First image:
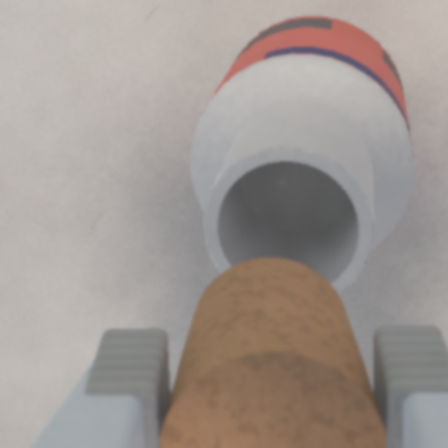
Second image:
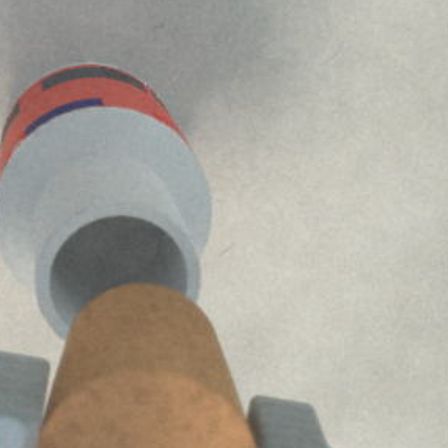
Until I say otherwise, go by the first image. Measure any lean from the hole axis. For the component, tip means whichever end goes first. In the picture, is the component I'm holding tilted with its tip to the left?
Yes
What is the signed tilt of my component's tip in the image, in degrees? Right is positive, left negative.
-6°
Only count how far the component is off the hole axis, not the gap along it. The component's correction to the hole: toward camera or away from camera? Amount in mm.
Toward camera, 2.4 mm.
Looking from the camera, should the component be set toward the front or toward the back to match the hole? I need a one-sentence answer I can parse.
It should be set toward the front.
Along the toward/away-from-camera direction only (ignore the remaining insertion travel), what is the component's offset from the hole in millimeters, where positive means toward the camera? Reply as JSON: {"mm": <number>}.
{"mm": -2.4}
